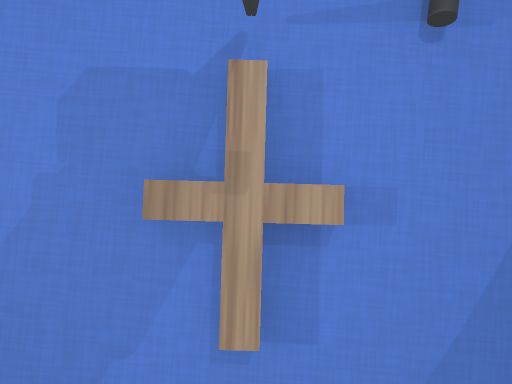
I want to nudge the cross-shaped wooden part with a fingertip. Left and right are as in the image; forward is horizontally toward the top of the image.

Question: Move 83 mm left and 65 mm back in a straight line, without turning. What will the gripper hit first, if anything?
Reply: Nothing
